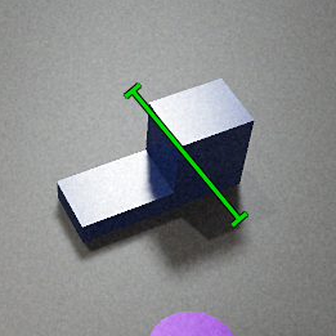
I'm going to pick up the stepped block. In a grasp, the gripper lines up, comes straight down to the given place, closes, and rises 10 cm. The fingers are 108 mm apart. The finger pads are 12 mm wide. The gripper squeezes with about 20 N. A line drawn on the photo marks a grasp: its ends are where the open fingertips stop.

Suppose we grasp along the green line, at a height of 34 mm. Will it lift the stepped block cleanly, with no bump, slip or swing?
Yes.
